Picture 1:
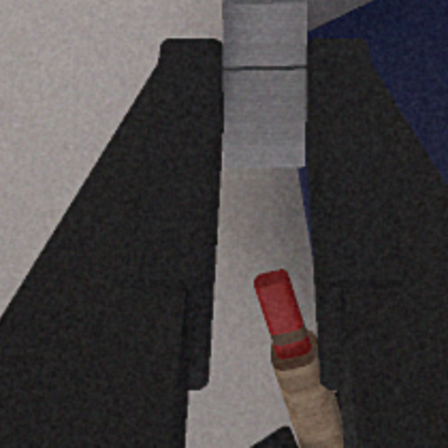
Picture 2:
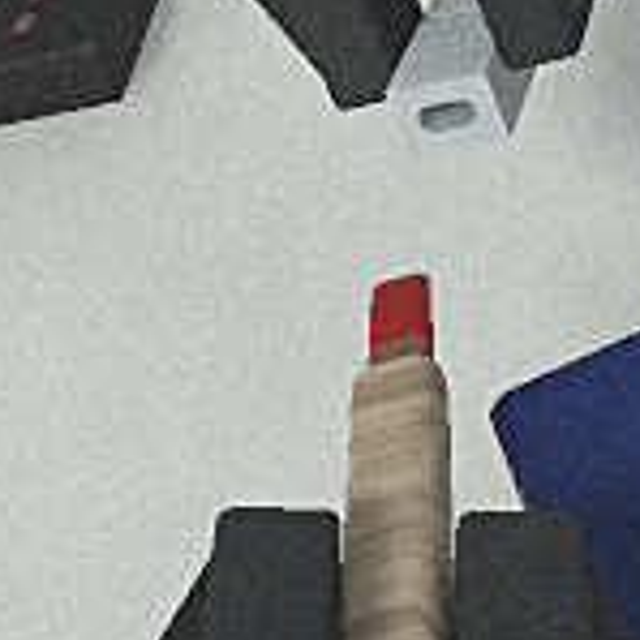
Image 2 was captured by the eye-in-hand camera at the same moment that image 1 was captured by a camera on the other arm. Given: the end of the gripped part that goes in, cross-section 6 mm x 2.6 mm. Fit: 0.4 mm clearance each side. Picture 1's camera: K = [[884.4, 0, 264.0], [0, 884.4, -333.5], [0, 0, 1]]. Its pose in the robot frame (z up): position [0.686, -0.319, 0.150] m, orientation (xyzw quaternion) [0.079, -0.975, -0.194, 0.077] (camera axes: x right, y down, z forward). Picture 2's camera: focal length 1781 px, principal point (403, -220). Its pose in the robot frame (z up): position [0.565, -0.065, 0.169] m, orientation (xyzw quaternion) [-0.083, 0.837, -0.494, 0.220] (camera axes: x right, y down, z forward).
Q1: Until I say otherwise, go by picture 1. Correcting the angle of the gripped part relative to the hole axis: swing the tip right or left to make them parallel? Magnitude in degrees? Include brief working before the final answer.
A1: Tip at (270, 278)
30 mm back along its center line: (313, 409)
If it were straight, that would be at (270, 416)
The difference has a component of 43.1 px right
At about 5.8 px/mm, that's 43.1 / 5.8 = 7.4 mm
Its tail end leans asin(7.4 / 30) = 14° that way, so its tip points left
Final answer: Right, 14°
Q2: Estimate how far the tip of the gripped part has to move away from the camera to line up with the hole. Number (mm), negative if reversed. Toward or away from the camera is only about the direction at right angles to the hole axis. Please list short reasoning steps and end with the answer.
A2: Picture 1: tip at (270, 278), hole at (264, 145)
Picture 2: tip at (401, 288), hole at (447, 116)
Let g be the gap along the axis, d the offset away from picture 1's camera, and s the offset to the right in picture 1
s ≈ 1.1 mm
In picture 1 it looks 19.1 mm out along the axis: 0.73 g - 0.68 d = 19.1
In picture 2 it looks 16.6 mm out along the axis: 0.55 g + 0.62 d - 0.55 s = 16.6
Solving: g = 28.5 mm, d = 2.5 mm
Final answer: -2.5
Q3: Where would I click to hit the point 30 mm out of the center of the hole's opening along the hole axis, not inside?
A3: (264, 299)
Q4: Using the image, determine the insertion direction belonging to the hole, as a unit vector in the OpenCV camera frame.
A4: [0.00, -0.97, -0.25]
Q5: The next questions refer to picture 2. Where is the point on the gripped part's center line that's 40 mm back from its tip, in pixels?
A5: (398, 589)
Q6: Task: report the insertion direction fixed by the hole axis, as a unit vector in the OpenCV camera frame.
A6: [0.24, -0.35, 0.91]
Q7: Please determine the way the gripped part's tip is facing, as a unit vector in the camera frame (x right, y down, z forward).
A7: [0.00, -0.28, 0.96]
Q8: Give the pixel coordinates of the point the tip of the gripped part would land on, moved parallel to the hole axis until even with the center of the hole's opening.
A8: (463, 132)
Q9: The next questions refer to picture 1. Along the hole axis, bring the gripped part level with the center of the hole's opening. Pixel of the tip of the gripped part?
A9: (270, 133)
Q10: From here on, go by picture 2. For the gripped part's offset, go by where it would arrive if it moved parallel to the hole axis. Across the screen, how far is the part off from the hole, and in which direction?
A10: 2.3 mm to the right
